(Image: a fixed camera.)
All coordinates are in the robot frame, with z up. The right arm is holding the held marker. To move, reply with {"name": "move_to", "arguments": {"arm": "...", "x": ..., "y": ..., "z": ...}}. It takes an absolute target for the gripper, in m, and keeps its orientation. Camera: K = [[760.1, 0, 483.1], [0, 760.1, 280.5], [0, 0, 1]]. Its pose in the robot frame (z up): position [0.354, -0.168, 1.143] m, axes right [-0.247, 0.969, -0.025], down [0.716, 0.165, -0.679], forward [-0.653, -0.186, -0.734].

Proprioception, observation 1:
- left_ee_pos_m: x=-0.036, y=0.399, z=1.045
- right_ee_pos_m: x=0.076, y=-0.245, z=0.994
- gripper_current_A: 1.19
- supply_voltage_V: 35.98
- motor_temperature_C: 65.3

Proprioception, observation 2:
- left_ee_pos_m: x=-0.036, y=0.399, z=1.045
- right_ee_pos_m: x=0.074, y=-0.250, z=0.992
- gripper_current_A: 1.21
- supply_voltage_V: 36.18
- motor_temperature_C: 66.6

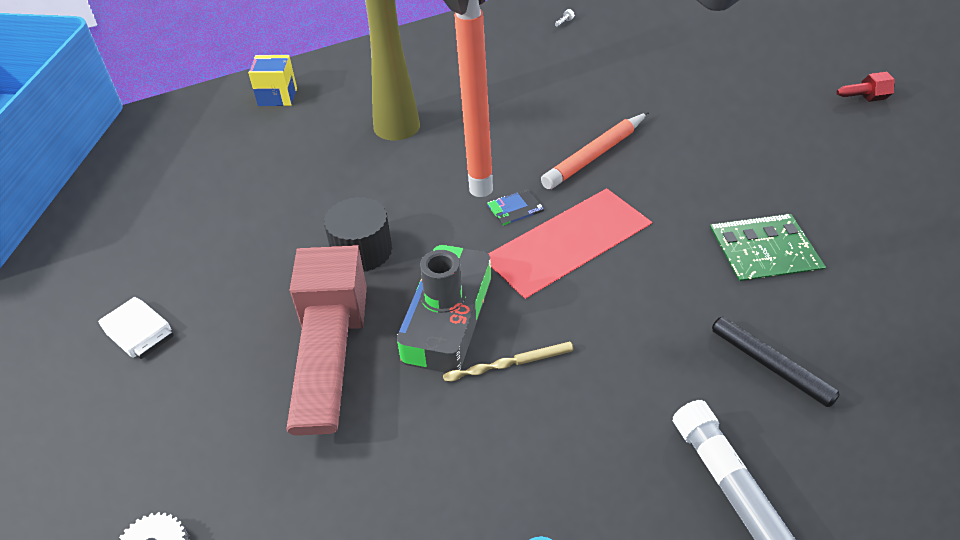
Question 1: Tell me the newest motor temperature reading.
66.6 C
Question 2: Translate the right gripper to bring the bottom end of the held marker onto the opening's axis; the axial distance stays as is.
{"name": "move_to", "arguments": {"arm": "right", "x": 0.070, "y": -0.277, "z": 0.992}}
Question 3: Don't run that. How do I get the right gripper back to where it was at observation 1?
{"name": "move_to", "arguments": {"arm": "right", "x": 0.076, "y": -0.245, "z": 0.994}}
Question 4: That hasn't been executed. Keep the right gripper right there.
{"name": "move_to", "arguments": {"arm": "right", "x": 0.074, "y": -0.250, "z": 0.992}}
